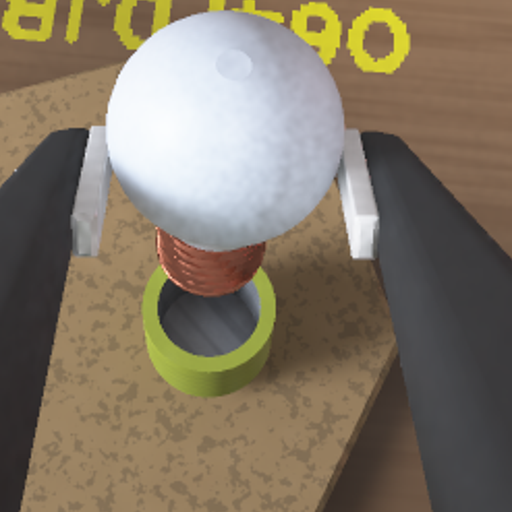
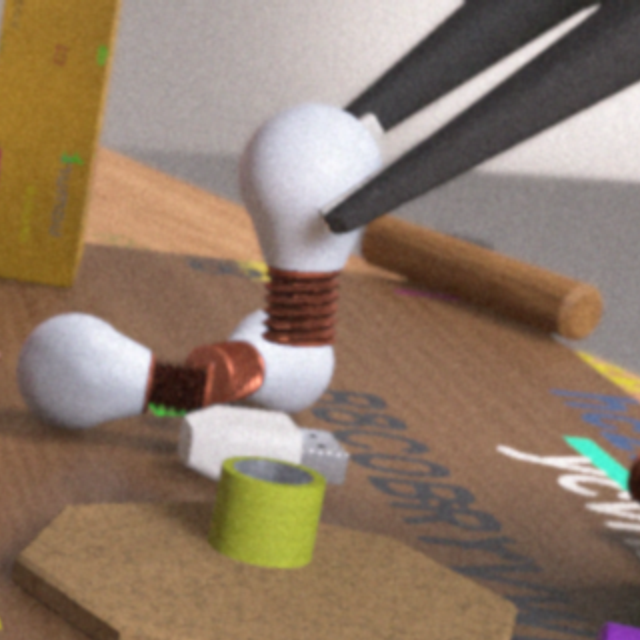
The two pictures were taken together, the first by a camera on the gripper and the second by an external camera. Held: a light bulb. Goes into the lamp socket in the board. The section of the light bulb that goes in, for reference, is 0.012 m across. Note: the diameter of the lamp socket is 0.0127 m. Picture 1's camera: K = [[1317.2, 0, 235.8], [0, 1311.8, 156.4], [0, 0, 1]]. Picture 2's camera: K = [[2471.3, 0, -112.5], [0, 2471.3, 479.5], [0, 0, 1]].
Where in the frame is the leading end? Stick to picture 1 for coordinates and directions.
[209, 248]
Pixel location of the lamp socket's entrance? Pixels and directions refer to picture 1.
[209, 306]
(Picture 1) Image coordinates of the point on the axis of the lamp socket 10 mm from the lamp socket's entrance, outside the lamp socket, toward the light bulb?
[209, 281]
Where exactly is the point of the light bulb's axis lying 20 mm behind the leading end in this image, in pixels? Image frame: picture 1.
[221, 158]
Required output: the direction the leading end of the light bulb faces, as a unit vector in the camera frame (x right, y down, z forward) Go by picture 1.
[-0.07, 0.49, 0.87]
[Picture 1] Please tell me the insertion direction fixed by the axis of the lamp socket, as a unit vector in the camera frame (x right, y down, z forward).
[-0.02, 0.40, 0.91]
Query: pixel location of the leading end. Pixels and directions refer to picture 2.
[298, 341]
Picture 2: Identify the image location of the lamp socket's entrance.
[273, 471]
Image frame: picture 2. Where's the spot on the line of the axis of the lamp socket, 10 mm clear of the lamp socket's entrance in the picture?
[285, 411]
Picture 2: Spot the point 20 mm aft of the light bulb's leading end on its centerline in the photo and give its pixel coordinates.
[307, 212]
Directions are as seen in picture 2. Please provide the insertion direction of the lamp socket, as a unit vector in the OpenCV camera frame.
[-0.13, 0.95, 0.29]
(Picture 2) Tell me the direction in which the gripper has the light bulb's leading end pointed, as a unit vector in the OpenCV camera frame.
[-0.03, 0.97, 0.25]
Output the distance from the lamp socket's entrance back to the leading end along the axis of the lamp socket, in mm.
21
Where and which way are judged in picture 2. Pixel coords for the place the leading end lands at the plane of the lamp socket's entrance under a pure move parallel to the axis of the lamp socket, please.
[273, 471]
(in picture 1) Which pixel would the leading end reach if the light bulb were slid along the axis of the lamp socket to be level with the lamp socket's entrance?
[209, 307]
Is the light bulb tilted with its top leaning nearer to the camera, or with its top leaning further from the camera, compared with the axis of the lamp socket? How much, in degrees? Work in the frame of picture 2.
1° further
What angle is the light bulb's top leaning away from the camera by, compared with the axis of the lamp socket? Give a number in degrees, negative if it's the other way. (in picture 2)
+1
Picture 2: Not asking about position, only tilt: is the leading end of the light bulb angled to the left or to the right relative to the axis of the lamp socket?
right
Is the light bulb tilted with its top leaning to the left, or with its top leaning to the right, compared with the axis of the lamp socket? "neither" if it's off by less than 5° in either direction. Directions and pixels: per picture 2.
left
